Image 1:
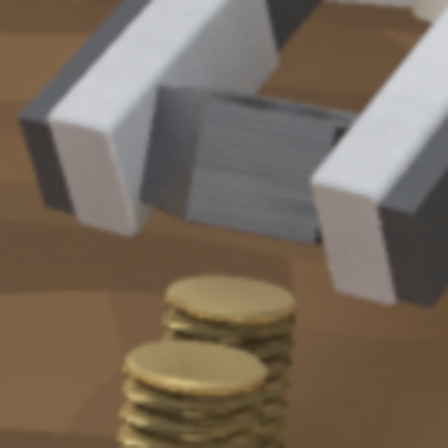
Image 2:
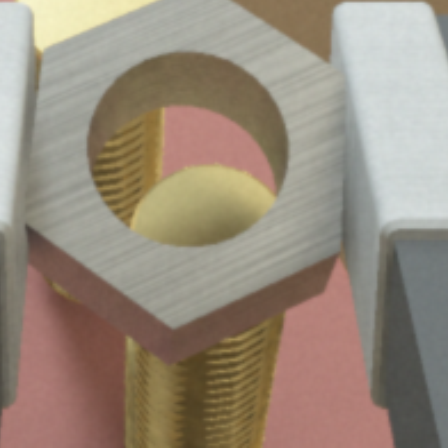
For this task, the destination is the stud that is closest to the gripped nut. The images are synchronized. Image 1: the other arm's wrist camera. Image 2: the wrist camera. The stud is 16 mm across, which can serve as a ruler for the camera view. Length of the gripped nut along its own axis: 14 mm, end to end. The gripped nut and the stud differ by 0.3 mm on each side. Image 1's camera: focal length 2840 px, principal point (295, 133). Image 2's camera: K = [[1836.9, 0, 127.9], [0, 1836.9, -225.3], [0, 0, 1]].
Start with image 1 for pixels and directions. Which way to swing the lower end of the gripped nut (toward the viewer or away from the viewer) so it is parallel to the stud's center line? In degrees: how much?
8 deg away
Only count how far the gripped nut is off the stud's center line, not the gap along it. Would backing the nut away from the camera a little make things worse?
No
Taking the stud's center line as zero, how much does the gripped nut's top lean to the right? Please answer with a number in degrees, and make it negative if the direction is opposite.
4
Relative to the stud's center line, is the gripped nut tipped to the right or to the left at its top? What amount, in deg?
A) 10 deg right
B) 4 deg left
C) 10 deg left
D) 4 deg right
D
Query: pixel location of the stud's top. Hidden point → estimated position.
(232, 293)
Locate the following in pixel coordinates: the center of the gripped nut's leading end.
(261, 223)
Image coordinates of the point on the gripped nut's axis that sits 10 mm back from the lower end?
(276, 138)
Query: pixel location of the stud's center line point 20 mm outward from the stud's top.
(248, 126)
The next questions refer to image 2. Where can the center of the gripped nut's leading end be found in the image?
(182, 195)
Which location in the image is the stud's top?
(212, 238)
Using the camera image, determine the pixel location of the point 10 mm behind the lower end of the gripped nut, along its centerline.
(186, 160)
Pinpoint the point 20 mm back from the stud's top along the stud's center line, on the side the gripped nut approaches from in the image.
(221, 135)
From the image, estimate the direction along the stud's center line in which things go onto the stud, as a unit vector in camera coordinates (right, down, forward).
[0.00, 0.63, 0.78]
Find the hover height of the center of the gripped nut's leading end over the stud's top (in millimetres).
9.1
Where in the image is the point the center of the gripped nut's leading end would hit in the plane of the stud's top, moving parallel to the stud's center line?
(179, 239)
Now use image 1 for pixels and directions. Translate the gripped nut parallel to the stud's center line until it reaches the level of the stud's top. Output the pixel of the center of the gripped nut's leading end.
(254, 299)
